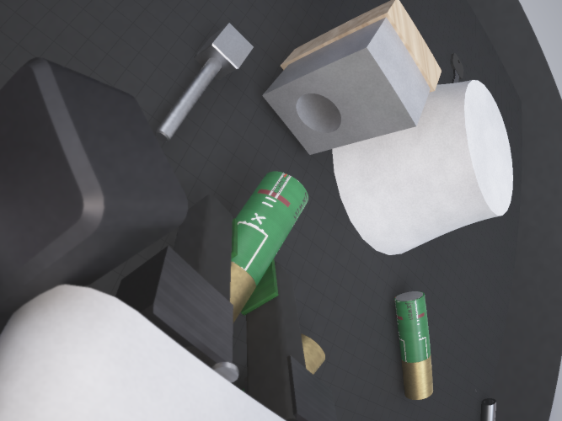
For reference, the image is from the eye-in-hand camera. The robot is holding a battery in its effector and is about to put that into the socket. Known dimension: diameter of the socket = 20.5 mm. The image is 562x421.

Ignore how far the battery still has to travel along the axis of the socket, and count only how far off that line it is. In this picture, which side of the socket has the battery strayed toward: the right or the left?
It has strayed toward the right.
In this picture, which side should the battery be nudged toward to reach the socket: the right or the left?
It should be nudged toward the left.
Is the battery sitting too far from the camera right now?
Yes
